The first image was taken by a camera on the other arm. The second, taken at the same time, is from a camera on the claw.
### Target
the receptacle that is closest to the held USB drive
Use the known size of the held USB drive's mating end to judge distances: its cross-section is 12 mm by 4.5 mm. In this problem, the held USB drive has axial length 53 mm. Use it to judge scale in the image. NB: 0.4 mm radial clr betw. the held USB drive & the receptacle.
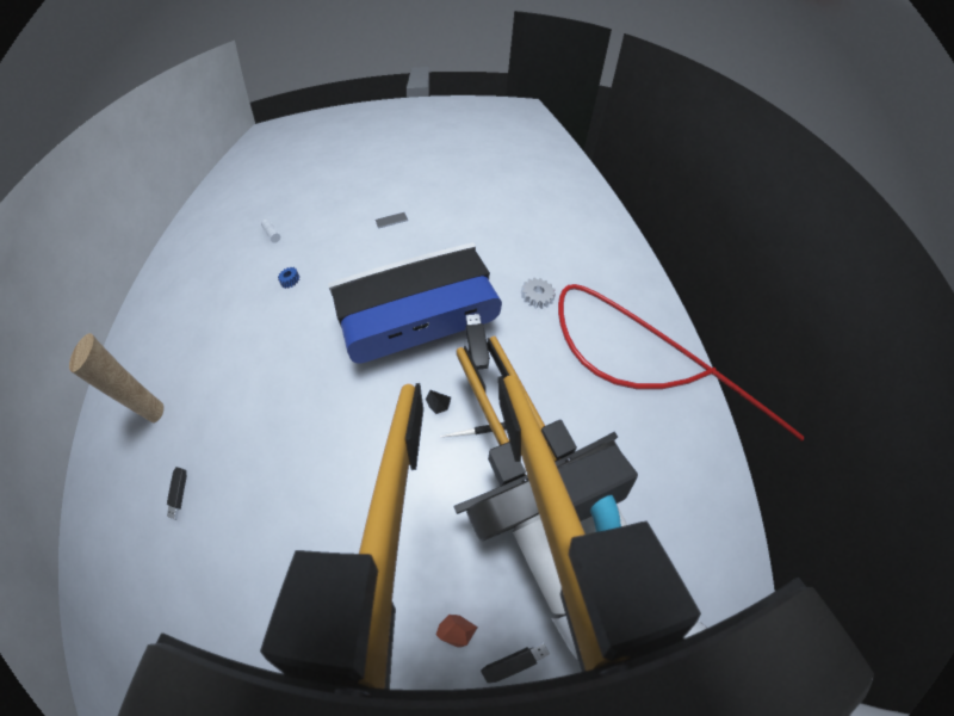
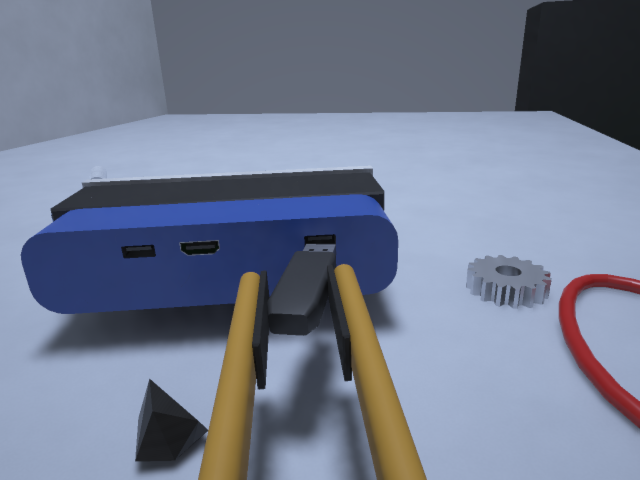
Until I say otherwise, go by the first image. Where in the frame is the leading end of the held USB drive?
(472, 316)
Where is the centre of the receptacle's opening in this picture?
(470, 311)
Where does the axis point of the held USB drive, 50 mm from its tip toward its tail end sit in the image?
(480, 363)
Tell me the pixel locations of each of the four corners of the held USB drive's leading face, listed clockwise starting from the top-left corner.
(466, 315), (479, 314), (479, 317), (466, 318)
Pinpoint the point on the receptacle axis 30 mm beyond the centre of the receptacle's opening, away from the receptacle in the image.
(484, 336)
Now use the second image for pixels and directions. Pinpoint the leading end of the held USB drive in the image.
(321, 249)
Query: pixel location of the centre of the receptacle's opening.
(320, 241)
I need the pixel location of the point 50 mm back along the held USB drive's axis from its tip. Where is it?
(290, 318)
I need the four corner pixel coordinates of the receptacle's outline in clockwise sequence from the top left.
(304, 235), (335, 234), (336, 246), (304, 247)
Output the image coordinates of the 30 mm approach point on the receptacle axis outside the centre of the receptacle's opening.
(326, 273)
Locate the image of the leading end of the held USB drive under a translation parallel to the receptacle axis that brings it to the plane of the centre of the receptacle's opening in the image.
(320, 245)
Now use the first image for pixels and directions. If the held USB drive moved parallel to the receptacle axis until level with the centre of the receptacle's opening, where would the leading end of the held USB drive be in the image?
(470, 312)
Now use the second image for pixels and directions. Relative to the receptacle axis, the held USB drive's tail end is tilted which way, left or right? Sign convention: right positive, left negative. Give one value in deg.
-15
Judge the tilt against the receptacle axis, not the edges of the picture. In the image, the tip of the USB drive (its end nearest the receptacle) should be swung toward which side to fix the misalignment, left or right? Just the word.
left
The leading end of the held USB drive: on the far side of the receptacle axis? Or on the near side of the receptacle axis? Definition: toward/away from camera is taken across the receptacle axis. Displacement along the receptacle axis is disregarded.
far side
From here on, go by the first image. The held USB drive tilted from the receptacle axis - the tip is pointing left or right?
right
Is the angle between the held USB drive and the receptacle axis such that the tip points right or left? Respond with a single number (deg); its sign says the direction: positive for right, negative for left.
+14
